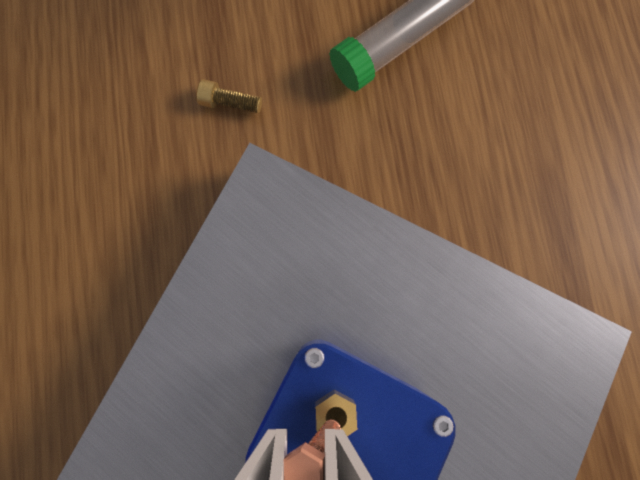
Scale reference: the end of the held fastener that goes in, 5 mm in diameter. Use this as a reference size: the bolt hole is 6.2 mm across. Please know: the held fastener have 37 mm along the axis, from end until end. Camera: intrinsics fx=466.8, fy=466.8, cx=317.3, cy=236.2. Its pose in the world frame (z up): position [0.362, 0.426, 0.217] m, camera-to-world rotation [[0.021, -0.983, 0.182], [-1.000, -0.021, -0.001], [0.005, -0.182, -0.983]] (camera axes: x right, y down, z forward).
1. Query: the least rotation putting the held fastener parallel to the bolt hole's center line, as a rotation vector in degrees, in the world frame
[11, 0, 0]
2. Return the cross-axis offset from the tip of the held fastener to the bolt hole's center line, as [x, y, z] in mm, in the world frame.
[1.0, -1.7, 0.0]
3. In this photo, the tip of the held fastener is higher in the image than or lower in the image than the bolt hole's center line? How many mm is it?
Lower, 1.0 mm
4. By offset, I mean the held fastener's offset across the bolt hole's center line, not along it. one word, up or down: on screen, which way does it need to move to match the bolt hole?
up
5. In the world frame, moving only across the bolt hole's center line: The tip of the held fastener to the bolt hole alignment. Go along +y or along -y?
-y
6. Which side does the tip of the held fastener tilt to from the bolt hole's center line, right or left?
Right
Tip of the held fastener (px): (331, 429)
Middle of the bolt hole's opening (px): (336, 418)
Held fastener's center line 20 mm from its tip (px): (318, 449)
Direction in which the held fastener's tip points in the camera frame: [0.18, 0.18, 0.97]
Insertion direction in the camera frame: [-0.01, 0.18, 0.98]
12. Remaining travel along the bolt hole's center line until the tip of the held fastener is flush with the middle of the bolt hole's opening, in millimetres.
Hard to tell when looking along the axis: probably 0 to 13 mm. A look from the side would settle it.
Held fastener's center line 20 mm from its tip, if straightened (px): (334, 449)
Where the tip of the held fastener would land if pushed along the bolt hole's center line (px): (330, 421)
